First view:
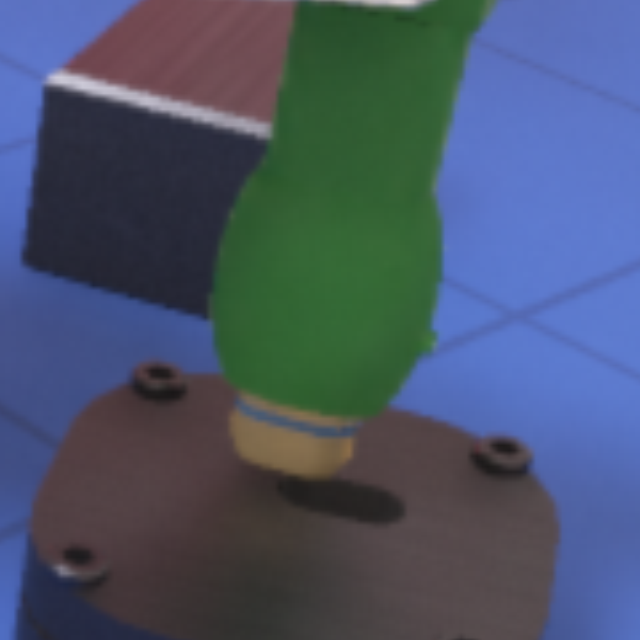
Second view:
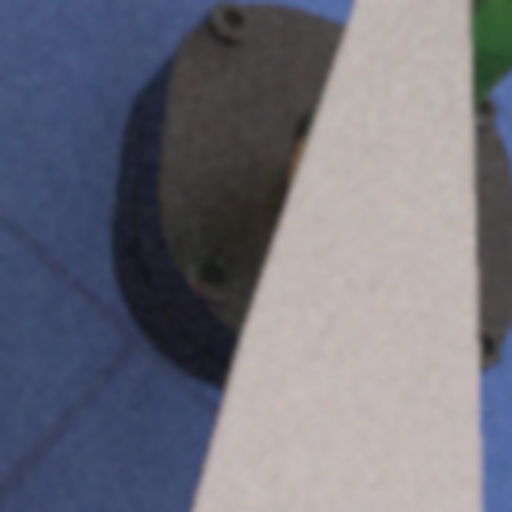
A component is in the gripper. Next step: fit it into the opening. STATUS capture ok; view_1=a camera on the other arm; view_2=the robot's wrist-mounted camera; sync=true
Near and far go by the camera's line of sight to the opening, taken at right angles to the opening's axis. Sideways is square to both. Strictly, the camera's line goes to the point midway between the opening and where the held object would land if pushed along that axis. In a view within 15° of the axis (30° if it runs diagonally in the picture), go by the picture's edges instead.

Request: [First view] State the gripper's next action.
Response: Swing the component's back end 4.3 degrees towards the camera, pivoting on its tip. Twist it 5.6 degrees counterclockwise, as seen from its back end. Shift the component 4.9 mm right and 1.7 mm towards the camera. Then push it straight in.
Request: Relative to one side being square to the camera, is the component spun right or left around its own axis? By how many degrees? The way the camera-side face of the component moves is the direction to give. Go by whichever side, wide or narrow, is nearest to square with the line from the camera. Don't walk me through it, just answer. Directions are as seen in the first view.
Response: 8.5 degrees left
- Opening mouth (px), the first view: [341, 498]
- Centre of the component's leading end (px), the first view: [286, 459]
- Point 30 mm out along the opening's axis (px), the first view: [422, 152]
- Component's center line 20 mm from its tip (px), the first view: [337, 227]
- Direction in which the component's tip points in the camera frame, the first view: [-0.09, 0.85, 0.52]
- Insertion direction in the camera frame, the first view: [-0.06, 0.81, 0.58]
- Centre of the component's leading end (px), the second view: [311, 185]
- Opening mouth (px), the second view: [319, 152]
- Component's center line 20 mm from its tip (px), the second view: [403, 88]
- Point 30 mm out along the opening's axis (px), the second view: [482, 8]
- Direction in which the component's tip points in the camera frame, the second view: [-0.52, 0.46, 0.72]
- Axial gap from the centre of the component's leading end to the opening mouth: 1.6 mm
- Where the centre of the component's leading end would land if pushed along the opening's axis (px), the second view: [304, 191]
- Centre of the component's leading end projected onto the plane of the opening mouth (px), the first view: [282, 475]
